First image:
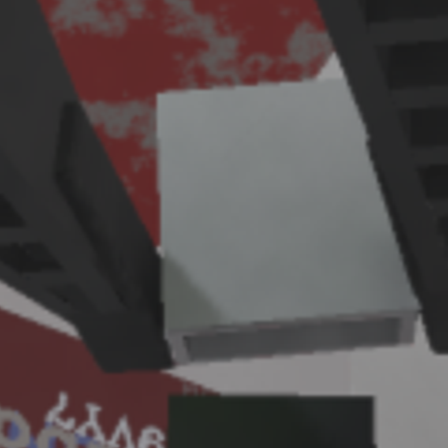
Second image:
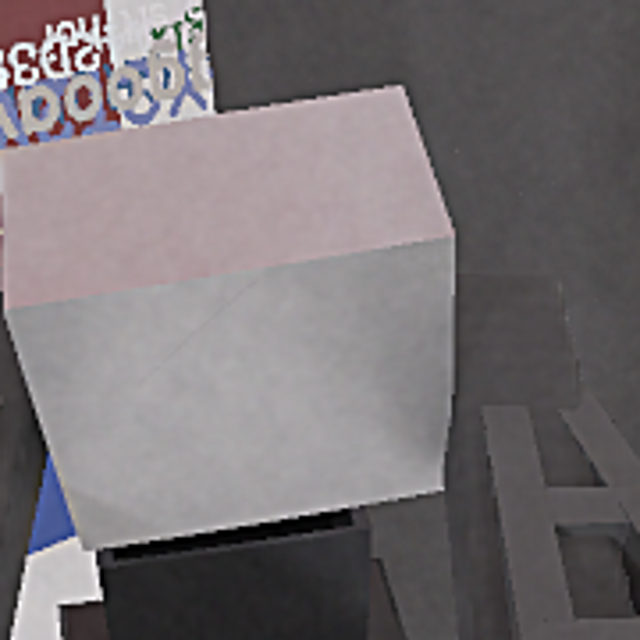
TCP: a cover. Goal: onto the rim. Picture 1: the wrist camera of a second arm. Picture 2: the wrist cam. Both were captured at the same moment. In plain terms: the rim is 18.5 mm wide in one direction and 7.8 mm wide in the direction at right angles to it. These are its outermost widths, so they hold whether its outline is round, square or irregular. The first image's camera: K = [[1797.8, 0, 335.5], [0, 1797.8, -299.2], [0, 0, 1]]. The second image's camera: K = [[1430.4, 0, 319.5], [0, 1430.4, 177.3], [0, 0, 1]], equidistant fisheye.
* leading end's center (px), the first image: x=293, y=339
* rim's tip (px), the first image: x=271, y=410
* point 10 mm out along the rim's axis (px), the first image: x=273, y=303
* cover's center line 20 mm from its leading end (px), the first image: x=278, y=133
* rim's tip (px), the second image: x=226, y=507
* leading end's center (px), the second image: x=253, y=446
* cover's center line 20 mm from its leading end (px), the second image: x=220, y=226
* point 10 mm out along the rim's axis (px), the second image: x=219, y=400
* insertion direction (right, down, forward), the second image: [0.00, 0.82, 0.57]
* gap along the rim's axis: 6 mm
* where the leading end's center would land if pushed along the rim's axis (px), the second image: x=256, y=510
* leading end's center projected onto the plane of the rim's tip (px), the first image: x=293, y=407

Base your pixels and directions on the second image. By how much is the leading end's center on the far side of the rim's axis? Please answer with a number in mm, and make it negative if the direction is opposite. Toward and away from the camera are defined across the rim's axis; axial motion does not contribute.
0

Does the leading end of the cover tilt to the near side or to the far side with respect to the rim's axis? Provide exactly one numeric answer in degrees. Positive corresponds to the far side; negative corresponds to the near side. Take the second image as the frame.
8

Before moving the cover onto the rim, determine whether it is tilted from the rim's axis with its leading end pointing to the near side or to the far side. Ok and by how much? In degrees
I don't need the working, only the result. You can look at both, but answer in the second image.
far side, 8°

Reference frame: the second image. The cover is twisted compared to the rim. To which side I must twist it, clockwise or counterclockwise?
Counterclockwise

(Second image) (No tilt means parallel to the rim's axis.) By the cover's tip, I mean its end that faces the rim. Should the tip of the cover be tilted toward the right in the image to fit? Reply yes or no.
no

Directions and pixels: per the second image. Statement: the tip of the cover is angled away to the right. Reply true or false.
true

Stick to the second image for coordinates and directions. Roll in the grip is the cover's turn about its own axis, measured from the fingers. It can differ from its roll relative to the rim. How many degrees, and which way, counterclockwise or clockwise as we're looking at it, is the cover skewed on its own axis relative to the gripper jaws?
10 degrees counterclockwise

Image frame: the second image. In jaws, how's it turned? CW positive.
-10°

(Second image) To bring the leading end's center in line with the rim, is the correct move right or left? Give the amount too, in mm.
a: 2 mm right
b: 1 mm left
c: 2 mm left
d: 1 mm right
c

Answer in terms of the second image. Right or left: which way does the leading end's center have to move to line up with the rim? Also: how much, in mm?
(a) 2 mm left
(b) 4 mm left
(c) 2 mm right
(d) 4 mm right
a

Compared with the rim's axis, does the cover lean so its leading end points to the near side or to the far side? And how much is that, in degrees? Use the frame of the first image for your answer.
far side, 7°

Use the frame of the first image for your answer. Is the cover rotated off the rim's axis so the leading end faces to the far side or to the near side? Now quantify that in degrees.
far side, 7°

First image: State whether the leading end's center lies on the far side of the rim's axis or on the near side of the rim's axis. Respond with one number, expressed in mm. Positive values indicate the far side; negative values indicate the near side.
-1

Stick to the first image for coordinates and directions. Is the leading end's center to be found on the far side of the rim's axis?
no
